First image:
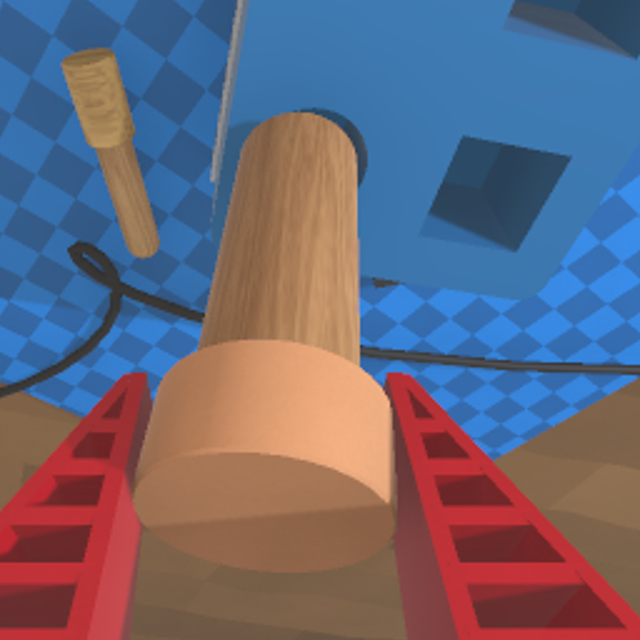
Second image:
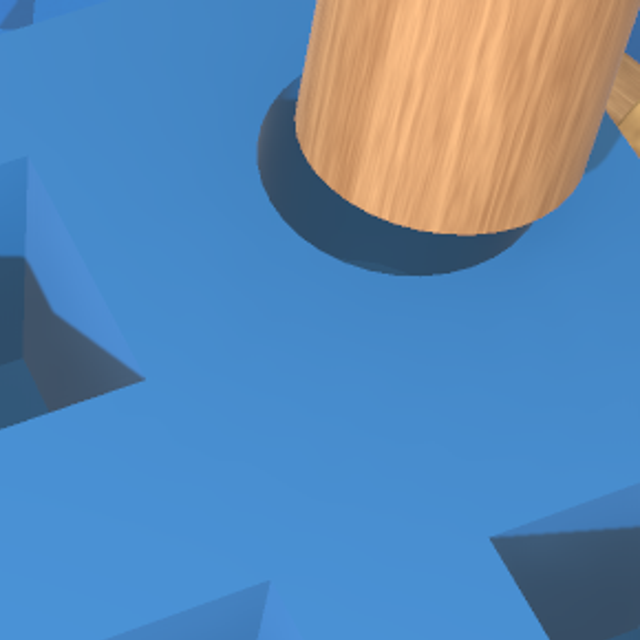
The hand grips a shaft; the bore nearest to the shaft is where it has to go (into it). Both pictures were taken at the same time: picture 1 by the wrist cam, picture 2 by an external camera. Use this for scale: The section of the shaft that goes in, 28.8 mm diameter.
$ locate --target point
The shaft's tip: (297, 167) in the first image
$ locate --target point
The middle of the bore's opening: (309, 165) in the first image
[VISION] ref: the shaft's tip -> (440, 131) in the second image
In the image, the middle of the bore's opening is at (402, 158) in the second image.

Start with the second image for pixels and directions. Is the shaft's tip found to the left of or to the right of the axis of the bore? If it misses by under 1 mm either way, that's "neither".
right
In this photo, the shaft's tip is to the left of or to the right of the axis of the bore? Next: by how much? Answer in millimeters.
right, 3.0 mm
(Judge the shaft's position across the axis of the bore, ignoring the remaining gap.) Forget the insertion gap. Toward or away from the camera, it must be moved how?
Toward the camera
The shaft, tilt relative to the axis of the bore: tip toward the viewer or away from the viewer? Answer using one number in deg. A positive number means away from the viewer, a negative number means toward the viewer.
-8.0
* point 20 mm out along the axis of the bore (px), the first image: (315, 206)
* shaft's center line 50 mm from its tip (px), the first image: (283, 311)
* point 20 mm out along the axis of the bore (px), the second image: (436, 20)
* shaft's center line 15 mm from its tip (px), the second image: (472, 11)
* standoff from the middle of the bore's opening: 3.3 mm
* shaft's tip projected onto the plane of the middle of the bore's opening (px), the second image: (435, 152)
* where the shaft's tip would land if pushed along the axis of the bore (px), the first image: (296, 161)
